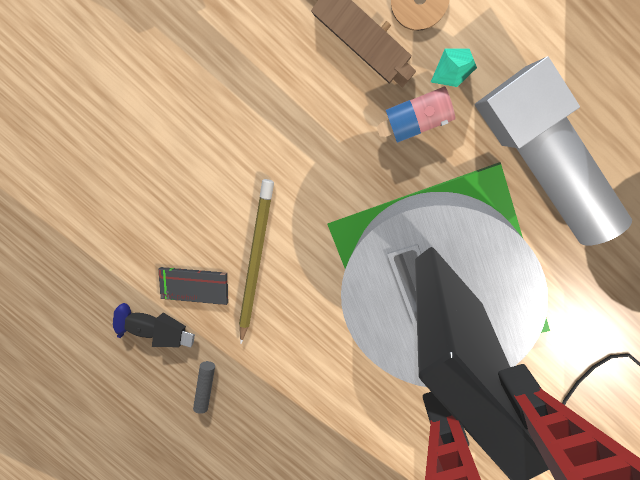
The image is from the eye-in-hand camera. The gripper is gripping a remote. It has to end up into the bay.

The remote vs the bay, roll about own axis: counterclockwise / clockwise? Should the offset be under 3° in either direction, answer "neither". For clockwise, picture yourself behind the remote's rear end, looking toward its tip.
Counterclockwise

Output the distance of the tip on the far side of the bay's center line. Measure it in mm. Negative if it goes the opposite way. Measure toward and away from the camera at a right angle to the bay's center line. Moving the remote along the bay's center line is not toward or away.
-7.6

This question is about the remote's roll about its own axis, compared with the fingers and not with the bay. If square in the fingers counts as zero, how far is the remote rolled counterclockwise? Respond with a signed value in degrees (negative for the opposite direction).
21

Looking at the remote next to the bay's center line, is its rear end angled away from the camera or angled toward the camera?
Toward

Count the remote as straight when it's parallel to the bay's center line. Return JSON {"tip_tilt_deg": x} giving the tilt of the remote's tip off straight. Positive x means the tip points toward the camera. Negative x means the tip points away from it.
{"tip_tilt_deg": -3}
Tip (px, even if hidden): x=448, y=282
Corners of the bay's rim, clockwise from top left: x=392, y=256, x=414, y=250, x=438, y=318, x=417, y=323
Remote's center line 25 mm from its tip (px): x=452, y=297
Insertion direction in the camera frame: [0.21, -0.29, 0.94]
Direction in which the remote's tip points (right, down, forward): [0.19, -0.23, 0.95]
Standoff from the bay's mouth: 11.3 mm
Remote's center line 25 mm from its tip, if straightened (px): x=451, y=300
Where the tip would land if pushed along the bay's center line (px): x=447, y=275
